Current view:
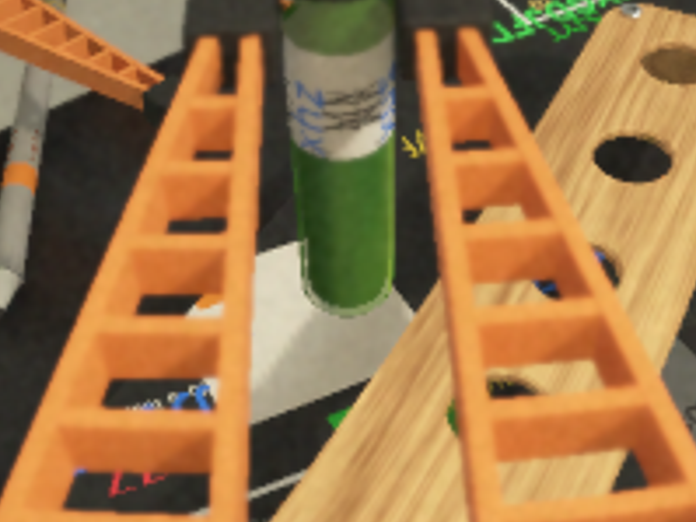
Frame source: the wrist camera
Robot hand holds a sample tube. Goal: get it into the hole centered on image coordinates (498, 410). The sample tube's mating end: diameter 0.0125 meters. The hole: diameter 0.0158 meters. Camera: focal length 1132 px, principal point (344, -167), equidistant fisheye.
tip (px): (347, 285)
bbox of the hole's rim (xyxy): [447, 371, 550, 452]
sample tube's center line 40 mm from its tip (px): (339, 68)
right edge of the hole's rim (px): (550, 412)
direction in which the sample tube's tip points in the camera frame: [0.03, 0.88, 0.47]
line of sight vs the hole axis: 36 degrees
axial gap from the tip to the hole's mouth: 2.51 cm
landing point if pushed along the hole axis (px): (348, 391)
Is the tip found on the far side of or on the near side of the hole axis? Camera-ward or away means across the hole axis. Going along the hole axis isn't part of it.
far side
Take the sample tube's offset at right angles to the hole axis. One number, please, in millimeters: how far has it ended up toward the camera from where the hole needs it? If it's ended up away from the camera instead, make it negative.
-2.2 mm
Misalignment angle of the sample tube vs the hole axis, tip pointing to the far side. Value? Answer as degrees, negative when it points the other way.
3
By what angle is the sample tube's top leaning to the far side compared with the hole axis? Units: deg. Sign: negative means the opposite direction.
-3
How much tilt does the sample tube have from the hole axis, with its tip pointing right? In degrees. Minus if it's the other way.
1
